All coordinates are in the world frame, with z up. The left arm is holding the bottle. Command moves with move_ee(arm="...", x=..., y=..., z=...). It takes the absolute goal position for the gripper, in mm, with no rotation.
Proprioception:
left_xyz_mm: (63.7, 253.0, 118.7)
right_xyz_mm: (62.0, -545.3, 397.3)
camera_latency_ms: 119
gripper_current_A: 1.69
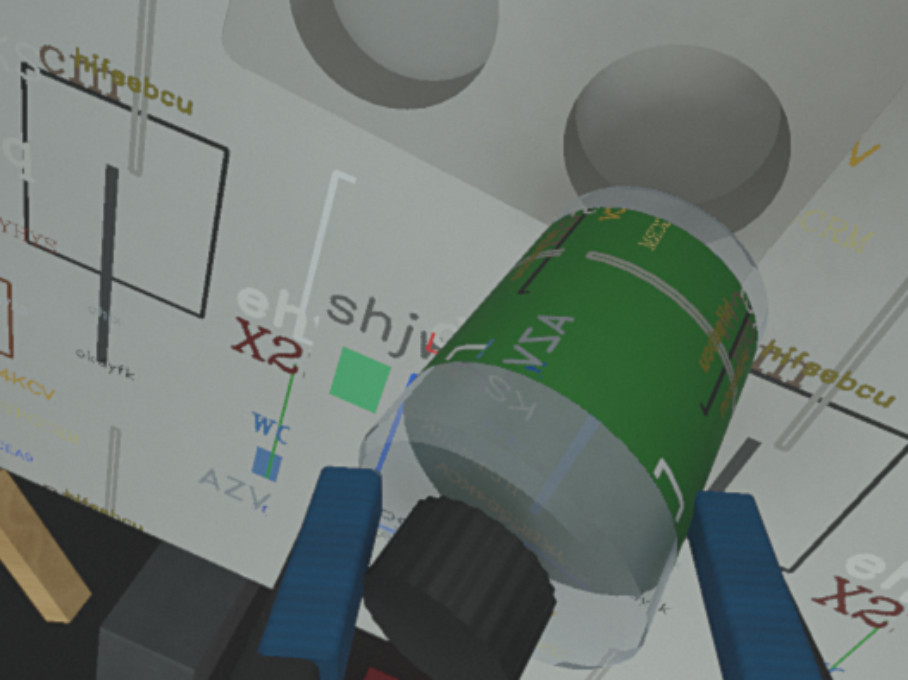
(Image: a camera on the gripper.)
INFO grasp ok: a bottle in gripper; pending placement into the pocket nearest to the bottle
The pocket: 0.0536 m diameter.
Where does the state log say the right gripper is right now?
(62.0, -545.3, 397.3)

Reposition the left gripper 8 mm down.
move_ee(arm="left", x=63.7, y=253.0, z=110.7)
